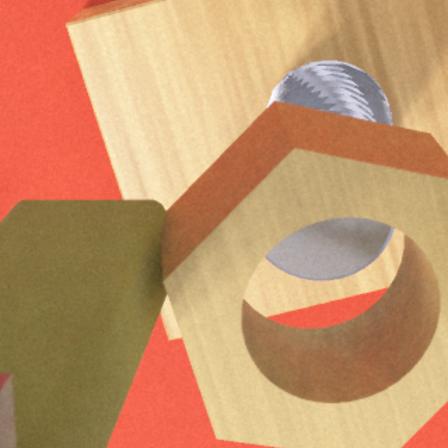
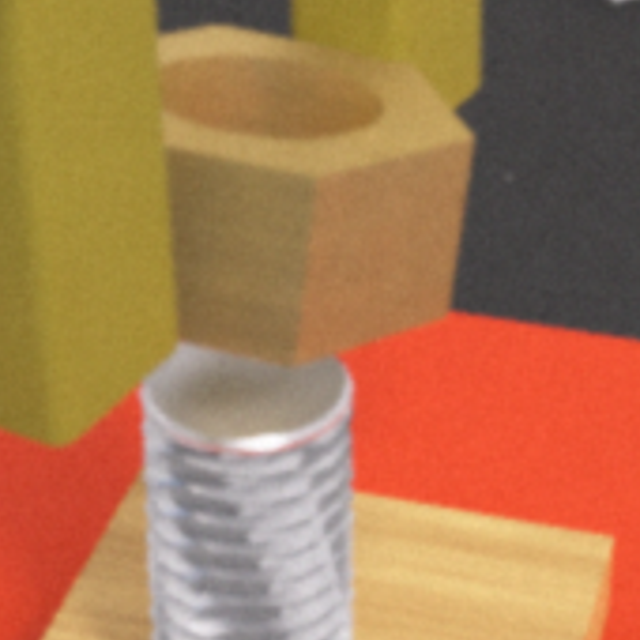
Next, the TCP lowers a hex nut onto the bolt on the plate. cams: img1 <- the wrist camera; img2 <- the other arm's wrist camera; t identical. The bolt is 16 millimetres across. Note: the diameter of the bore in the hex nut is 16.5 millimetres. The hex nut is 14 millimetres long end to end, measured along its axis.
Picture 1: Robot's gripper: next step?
Tilt the hex nut's back end 11° to the left, pivoting on its leading end. Then guide it straight on.
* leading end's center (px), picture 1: (316, 246)
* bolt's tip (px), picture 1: (320, 210)
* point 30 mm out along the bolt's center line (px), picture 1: (306, 352)
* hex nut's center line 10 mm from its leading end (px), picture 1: (335, 293)
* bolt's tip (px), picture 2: (246, 381)
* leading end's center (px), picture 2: (244, 277)
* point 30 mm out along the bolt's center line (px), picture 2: (237, 6)
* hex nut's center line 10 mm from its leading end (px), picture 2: (258, 144)
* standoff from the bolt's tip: 9.0 mm
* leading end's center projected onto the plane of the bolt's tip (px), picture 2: (247, 381)
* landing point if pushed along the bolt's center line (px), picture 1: (320, 211)
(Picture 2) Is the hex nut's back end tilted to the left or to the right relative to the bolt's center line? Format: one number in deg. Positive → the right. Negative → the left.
+7
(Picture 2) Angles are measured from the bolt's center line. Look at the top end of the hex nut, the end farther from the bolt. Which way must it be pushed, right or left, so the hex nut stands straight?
Left
